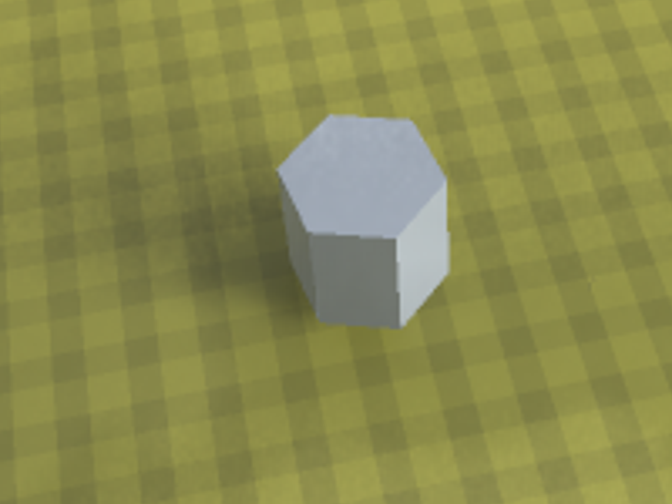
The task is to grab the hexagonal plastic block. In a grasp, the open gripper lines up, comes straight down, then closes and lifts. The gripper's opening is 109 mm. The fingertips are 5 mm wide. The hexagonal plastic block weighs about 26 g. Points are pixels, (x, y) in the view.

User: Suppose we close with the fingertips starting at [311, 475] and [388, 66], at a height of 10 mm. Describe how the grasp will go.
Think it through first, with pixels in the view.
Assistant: Way in: clear.
The fingers overlap it by 25 mm from their tips.
Width at the pads: 31 mm
Once gripped, the pads press on it head-on.
Weight: about 26 g
Center of mass: [365, 222], 3 mm horizontally from the middle of where it's gripped
The pads can hold that.
Answer: It's held firmly, and lifts cleanly.
